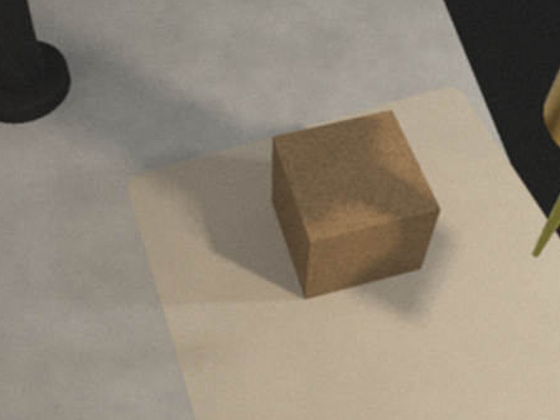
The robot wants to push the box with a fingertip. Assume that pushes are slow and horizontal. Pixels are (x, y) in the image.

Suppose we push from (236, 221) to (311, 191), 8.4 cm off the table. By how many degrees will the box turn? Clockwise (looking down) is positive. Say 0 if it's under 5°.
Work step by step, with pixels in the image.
In the image, it goes mostly right.
The center of mass is at (348, 204). Projected to the push's height, it's at (353, 176).
The push's line passes through the center of mass.
Pushing right, through the center of mass, slides it with almost no turn.
Answer: 0
